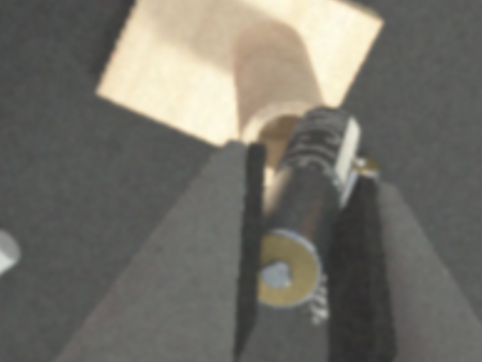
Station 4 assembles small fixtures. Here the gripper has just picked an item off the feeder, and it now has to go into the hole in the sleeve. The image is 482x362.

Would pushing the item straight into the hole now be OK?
No. Tilt the item's tail end 14° right and 6° away from the camera, pivoting on its tip. Shift the item 6.6 mm left and 4.2 mm away from the camera. Then guide it straight in.
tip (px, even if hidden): (326,135)
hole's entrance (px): (288,147)
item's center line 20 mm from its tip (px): (308,187)
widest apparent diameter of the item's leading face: 63 px
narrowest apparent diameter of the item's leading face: 57 px
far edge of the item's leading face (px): (333,163)
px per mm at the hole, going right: 5.9
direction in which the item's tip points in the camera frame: [0.17, -0.20, 0.96]
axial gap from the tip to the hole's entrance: 8.1 mm
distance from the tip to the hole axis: 7.8 mm
